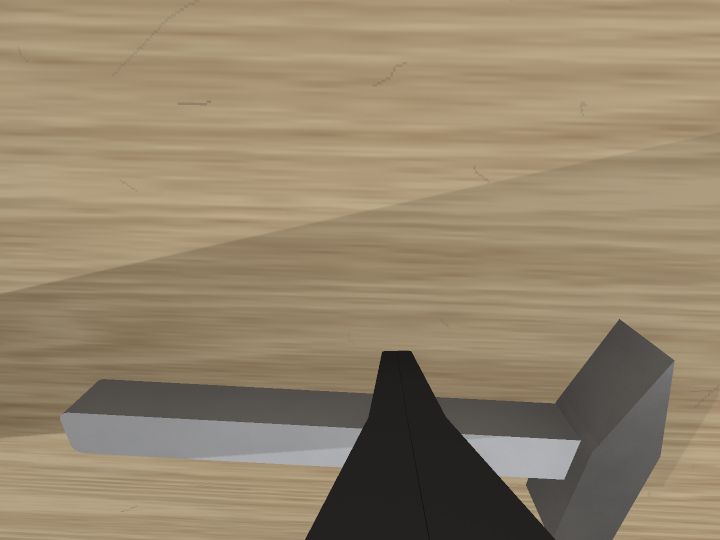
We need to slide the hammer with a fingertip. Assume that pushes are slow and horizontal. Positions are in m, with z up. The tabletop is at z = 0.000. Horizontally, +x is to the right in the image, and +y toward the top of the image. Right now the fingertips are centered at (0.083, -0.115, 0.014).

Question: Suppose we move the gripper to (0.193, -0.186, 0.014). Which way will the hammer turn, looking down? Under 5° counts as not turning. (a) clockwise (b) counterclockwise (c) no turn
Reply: c
